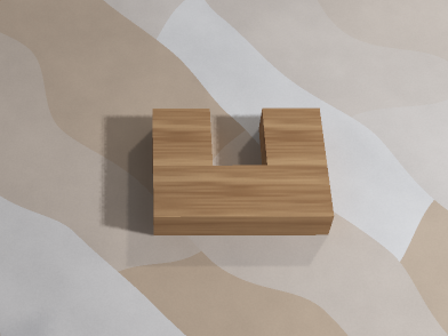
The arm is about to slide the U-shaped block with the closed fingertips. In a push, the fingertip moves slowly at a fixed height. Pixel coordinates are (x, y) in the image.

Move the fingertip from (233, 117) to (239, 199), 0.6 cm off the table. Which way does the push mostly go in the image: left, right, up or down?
down

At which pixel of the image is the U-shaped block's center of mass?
(238, 175)

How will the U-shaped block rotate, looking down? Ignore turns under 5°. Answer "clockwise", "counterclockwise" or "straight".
straight
